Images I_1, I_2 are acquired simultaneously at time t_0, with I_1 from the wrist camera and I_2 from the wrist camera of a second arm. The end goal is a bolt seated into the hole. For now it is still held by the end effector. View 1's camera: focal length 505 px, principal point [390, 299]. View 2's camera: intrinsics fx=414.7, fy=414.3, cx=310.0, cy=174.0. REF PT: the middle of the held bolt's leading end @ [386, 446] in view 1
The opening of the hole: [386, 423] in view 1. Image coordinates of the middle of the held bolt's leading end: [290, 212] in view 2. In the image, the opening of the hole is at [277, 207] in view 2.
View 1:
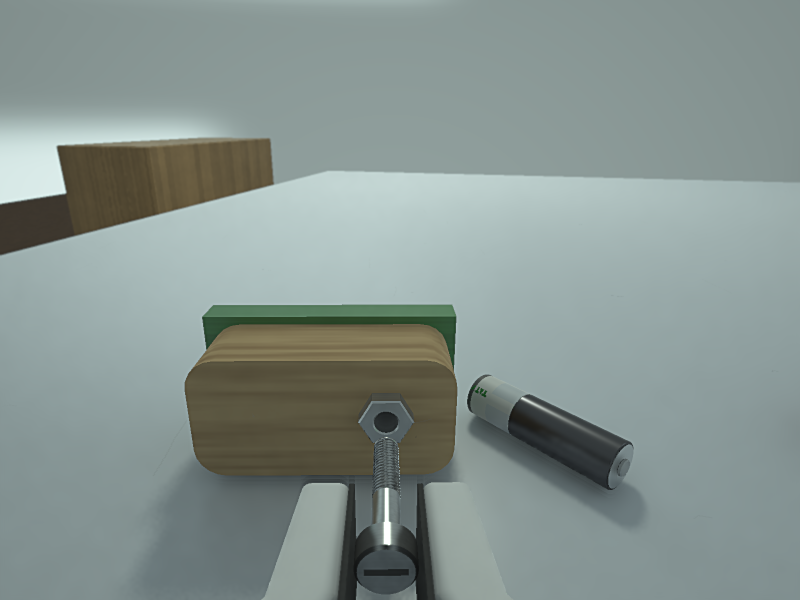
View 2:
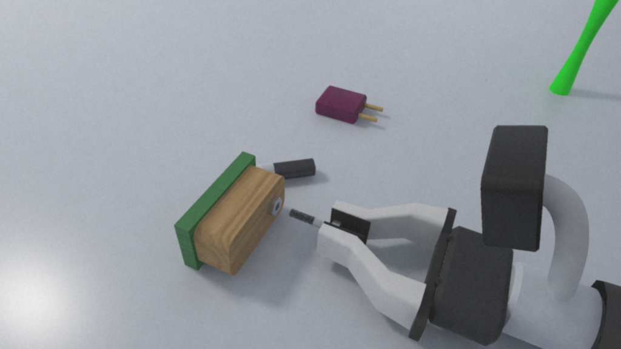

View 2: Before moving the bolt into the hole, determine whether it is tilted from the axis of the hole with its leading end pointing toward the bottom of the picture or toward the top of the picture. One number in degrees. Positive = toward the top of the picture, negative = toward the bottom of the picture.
0

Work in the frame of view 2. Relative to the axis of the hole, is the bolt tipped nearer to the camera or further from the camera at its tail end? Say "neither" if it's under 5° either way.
neither
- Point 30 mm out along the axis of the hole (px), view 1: [386, 507]
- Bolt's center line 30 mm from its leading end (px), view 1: [386, 547]
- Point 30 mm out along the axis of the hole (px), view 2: [317, 222]
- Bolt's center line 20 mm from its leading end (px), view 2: [317, 222]
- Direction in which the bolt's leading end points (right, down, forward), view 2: [-0.91, -0.32, 0.28]
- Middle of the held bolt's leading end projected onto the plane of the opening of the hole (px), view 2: [277, 207]
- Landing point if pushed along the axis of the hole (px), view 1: [386, 423]
